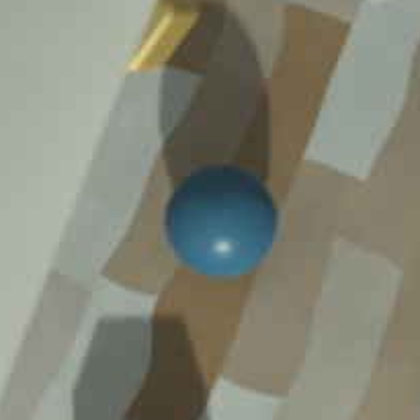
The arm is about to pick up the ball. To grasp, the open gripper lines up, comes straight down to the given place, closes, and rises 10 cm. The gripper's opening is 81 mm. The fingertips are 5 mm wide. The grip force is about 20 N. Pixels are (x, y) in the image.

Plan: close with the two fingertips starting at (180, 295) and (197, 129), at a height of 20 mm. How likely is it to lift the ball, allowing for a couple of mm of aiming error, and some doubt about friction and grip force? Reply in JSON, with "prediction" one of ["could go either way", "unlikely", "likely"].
{"prediction": "could go either way"}
